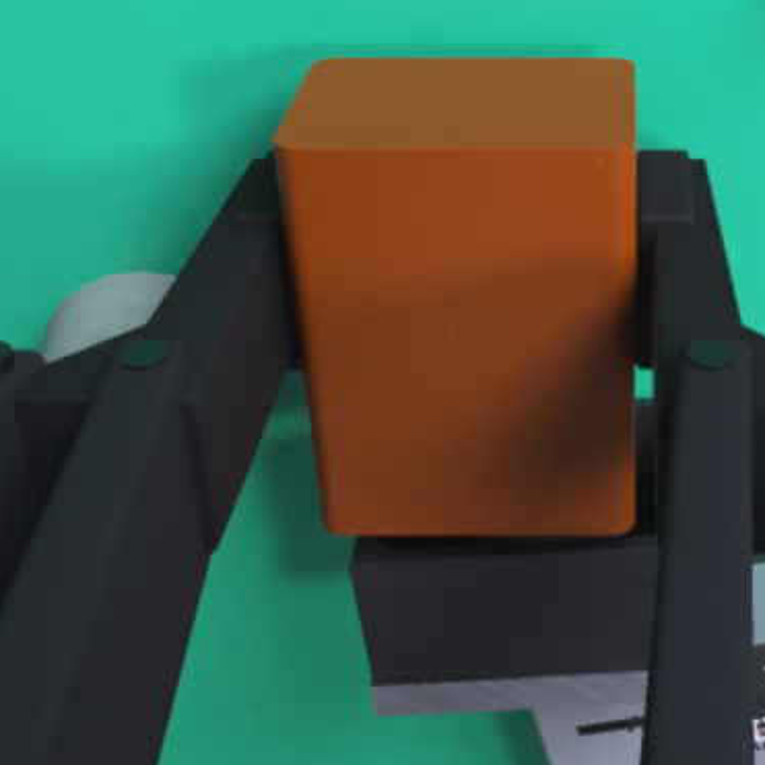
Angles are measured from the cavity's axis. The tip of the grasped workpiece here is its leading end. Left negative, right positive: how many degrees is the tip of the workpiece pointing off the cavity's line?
-4°
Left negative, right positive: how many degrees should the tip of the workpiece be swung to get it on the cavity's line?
4°
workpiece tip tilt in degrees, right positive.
-4
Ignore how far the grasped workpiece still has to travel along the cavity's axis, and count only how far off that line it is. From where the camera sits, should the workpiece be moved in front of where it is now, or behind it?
behind
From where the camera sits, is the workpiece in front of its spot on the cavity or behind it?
in front
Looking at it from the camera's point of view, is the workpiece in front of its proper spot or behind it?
front
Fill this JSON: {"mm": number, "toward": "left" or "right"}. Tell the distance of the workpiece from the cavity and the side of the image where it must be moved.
{"mm": 7, "toward": "right"}
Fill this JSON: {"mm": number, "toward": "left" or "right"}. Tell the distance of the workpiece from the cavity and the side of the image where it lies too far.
{"mm": 7, "toward": "left"}
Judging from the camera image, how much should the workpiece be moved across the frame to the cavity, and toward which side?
7 mm toward the right
